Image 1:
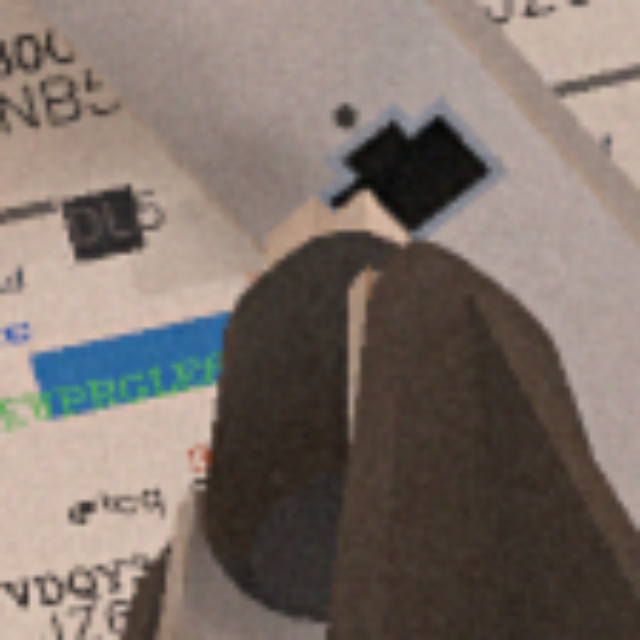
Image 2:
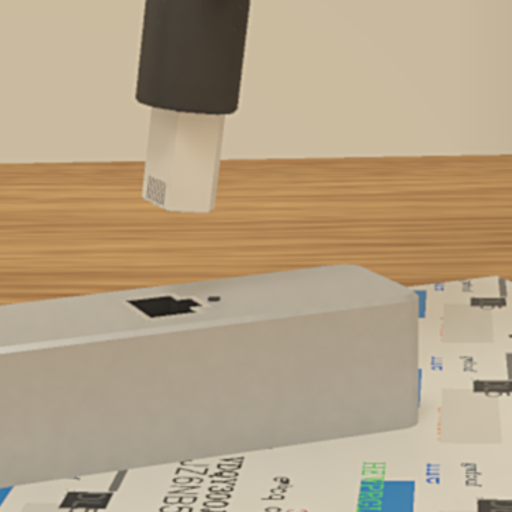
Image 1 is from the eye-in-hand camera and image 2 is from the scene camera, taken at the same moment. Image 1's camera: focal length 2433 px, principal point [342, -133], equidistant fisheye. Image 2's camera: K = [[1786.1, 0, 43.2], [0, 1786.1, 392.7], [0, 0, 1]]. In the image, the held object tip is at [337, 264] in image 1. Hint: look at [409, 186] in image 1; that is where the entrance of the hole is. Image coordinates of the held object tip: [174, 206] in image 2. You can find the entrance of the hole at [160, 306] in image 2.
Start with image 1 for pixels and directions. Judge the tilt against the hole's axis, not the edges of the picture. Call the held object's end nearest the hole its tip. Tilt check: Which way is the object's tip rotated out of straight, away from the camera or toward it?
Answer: The tip is rotated 8.1° away from the camera.
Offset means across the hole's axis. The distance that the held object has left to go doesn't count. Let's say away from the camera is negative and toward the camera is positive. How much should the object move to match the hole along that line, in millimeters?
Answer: -1.8 mm
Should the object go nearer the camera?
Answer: No
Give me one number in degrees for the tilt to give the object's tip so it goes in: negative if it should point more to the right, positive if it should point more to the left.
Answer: +3.8°
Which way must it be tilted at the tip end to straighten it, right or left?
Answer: left
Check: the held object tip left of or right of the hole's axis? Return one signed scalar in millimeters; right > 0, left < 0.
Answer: -7.3
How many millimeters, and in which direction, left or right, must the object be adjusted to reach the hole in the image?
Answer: 7.3 mm, right
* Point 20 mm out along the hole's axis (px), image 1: [441, 296]
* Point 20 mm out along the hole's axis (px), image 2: [155, 176]
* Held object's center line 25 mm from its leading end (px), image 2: [193, 40]
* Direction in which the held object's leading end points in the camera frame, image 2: [-0.09, 0.96, 0.25]
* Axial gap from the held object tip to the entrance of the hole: 14.0 mm
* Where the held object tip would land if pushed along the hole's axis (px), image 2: [178, 295]
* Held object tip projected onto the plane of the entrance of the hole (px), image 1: [321, 189]
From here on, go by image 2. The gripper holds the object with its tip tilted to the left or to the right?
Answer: The tip is tilted to the left.
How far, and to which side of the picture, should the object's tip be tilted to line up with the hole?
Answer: 8.5° to the right
